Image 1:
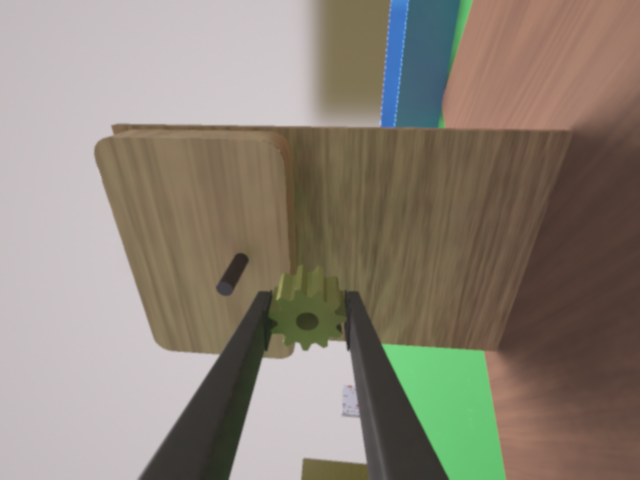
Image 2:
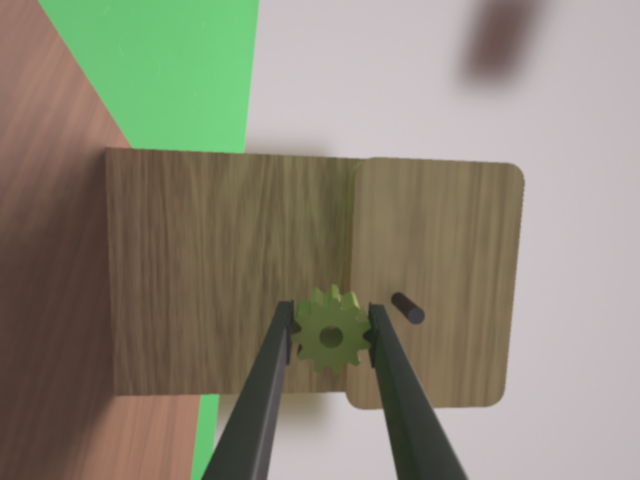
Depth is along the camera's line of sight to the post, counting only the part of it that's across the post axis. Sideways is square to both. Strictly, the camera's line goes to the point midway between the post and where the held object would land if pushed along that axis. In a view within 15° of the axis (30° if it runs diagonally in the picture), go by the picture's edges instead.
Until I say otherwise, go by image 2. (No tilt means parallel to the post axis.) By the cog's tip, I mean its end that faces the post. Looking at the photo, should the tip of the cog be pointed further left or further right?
It should be pointed further left.
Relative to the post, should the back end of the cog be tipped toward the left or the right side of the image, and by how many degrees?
Toward the right side, 5 degrees
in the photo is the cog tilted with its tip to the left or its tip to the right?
right
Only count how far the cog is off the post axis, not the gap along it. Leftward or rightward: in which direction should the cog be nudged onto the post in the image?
Rightward
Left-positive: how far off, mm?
34 mm
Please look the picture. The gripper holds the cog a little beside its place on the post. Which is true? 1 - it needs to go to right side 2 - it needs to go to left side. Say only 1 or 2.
1
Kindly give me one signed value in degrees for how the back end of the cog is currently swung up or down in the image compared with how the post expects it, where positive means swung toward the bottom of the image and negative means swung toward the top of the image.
+2°
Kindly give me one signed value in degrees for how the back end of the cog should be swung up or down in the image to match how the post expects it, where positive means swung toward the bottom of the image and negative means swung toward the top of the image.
-2°
